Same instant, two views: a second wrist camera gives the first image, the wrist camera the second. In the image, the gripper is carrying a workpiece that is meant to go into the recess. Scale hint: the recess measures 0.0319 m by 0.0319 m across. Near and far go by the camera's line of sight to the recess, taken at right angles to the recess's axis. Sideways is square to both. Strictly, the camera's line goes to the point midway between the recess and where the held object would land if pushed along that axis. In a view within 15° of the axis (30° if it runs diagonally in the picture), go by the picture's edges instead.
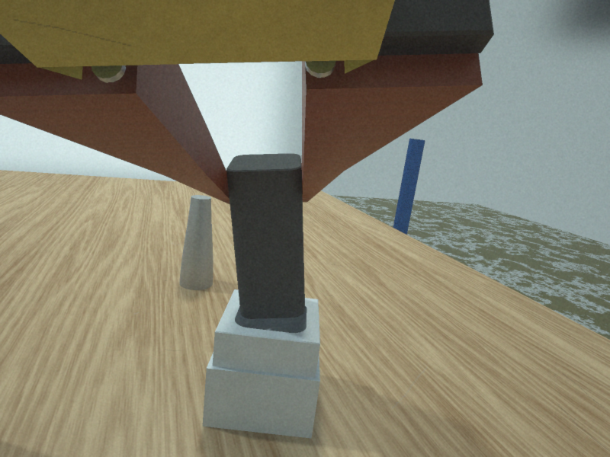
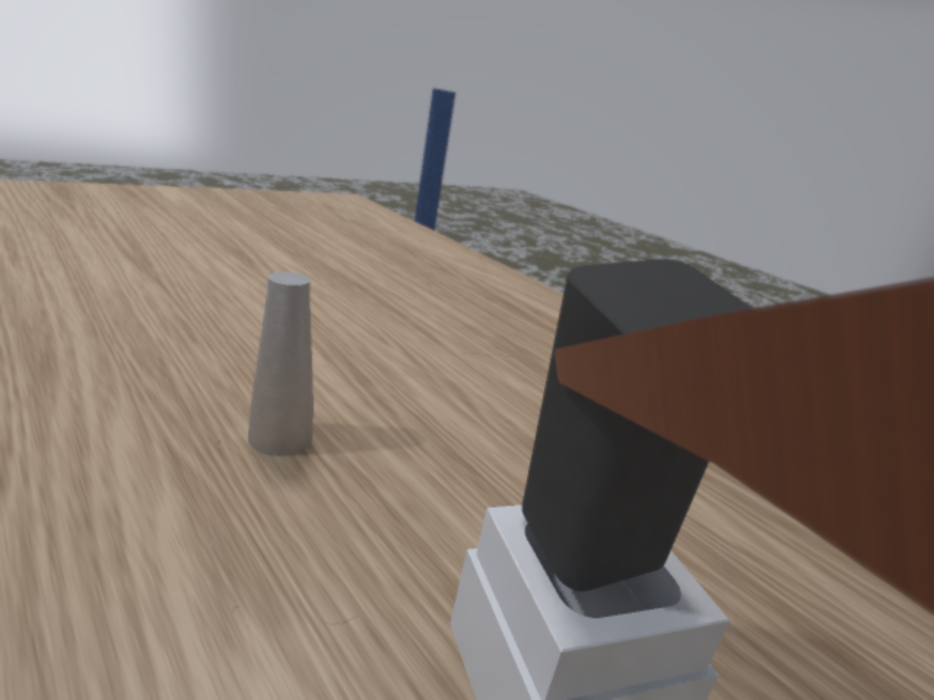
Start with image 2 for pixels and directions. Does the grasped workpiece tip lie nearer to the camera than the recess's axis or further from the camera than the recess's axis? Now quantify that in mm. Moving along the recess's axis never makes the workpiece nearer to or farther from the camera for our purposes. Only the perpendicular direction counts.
Further, 4.0 mm
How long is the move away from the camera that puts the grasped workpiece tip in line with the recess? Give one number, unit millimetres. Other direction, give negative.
-4.0
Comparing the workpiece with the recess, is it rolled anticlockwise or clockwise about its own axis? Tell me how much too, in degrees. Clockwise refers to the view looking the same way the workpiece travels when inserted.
Anticlockwise, 2.7°
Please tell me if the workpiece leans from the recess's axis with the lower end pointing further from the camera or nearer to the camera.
Further
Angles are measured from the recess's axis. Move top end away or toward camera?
away
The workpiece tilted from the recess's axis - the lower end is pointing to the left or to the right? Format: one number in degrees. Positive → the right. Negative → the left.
+0.7
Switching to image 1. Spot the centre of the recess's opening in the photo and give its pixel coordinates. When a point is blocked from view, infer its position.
(272, 313)
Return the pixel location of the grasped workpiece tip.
(273, 300)
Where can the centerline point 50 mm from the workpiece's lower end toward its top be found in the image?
(267, 201)
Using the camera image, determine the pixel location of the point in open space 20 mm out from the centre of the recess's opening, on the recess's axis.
(277, 273)
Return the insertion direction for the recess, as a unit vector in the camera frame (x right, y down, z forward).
[-0.12, 0.96, 0.25]
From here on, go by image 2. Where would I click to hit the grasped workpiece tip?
(591, 531)
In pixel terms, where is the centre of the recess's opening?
(599, 559)
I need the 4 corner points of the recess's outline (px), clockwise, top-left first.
(516, 520), (620, 510), (693, 602), (573, 622)
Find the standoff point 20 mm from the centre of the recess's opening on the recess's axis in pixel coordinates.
(622, 493)
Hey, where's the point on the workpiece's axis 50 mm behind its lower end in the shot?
(640, 370)
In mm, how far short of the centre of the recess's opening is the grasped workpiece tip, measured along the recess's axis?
3.7 mm
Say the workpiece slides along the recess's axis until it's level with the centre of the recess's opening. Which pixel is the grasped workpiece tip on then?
(587, 542)
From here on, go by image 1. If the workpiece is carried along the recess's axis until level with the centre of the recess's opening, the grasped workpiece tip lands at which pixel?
(273, 307)
